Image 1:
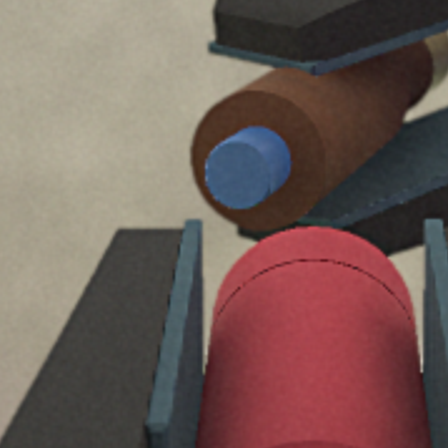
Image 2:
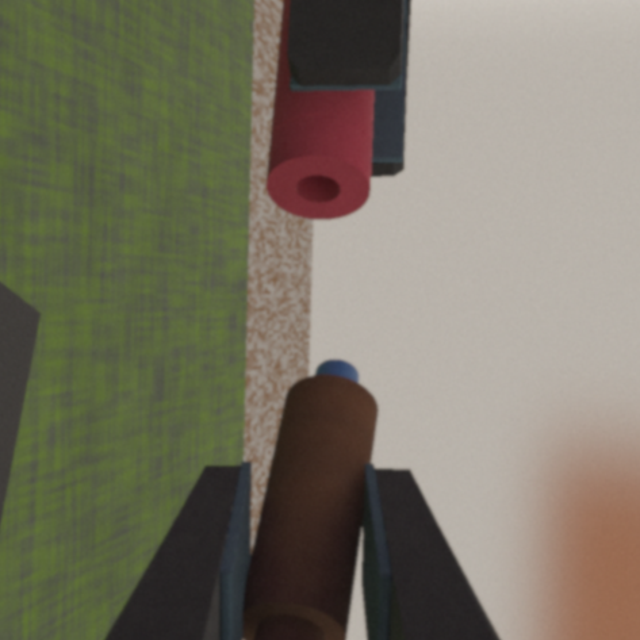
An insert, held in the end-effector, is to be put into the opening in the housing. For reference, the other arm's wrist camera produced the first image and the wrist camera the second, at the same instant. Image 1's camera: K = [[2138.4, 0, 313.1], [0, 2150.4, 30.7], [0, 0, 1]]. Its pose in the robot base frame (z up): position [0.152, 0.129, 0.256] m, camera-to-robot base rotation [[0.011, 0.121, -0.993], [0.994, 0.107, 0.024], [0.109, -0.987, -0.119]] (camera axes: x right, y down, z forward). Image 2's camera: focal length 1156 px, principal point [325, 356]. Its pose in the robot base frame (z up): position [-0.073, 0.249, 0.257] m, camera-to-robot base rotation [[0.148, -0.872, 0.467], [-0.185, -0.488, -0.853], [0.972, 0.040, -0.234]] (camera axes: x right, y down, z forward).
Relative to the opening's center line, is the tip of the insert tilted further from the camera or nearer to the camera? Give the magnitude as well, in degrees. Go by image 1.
3° nearer
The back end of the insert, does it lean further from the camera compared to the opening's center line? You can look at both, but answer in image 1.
yes
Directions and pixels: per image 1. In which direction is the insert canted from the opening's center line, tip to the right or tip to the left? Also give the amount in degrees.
15° left
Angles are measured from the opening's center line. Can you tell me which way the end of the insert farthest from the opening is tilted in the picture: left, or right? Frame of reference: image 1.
Right
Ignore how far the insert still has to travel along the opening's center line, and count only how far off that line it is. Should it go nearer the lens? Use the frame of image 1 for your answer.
No
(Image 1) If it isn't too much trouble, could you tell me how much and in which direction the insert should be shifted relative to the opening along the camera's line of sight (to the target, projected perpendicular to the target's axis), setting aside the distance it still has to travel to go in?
3 mm away from the camera
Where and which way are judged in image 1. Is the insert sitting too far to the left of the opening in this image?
Yes
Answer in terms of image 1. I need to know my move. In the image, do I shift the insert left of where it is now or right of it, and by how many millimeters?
Right of it, 6 mm
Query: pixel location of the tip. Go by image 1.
[237, 175]
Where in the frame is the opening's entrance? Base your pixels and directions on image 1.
[313, 324]
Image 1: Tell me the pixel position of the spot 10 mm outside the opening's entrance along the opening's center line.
[313, 273]
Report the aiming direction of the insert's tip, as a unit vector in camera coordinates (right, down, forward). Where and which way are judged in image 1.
[-0.26, 0.14, -0.96]
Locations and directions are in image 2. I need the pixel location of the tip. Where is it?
[337, 373]
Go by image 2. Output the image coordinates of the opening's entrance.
[318, 189]
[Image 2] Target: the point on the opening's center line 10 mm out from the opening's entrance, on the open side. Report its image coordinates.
[314, 253]
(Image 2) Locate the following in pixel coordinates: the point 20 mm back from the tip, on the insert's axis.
[314, 505]
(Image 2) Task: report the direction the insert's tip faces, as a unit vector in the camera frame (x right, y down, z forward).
[0.14, -0.71, 0.69]
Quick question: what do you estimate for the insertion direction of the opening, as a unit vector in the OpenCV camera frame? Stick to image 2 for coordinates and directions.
[0.05, -0.87, 0.49]
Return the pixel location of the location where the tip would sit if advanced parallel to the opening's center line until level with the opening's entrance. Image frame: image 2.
[345, 215]
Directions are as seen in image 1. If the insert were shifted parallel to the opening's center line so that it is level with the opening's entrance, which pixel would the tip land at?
[225, 279]
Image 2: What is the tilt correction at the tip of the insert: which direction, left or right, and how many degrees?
Left, 6°
